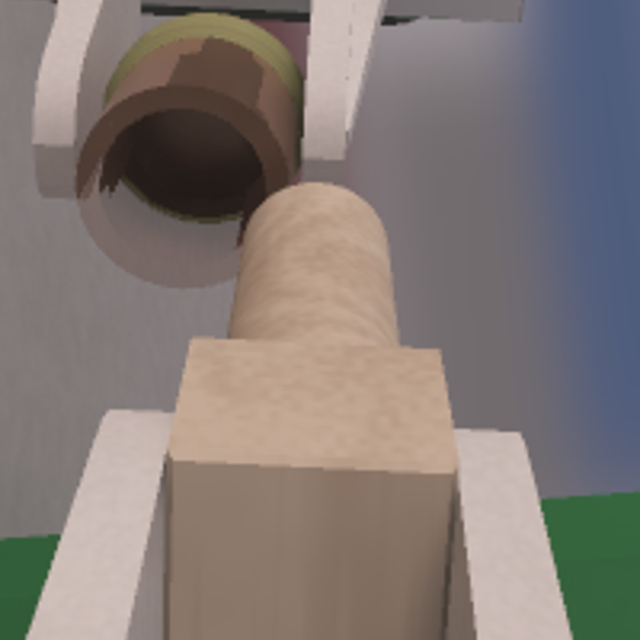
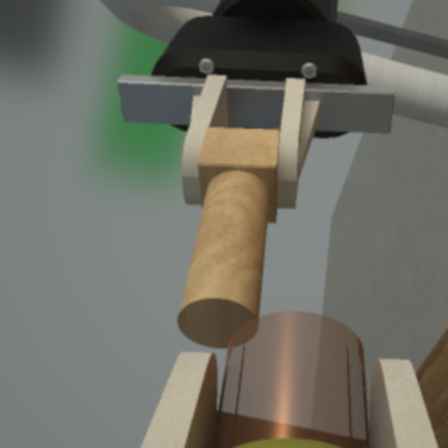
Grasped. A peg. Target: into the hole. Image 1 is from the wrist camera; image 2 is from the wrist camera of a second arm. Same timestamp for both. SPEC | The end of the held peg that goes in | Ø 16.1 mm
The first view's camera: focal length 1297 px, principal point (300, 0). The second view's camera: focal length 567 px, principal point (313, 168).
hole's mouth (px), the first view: (182, 188)
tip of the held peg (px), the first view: (315, 251)
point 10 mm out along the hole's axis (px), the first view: (171, 221)
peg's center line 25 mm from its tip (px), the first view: (312, 362)
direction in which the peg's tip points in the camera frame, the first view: [0.02, -0.21, 0.98]
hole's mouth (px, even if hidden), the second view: (295, 354)
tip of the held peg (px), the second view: (218, 324)
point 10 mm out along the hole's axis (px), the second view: (297, 311)
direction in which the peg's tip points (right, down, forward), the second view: [0.00, 0.61, -0.79]
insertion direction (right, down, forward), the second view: [-0.01, 0.61, -0.80]
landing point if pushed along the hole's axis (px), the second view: (211, 362)
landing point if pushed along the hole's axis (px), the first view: (316, 222)

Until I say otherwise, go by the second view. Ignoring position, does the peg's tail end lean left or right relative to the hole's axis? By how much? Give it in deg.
0.8° left

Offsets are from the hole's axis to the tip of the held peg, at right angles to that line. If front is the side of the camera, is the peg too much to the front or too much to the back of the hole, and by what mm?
Too much to the back, 4.6 mm.
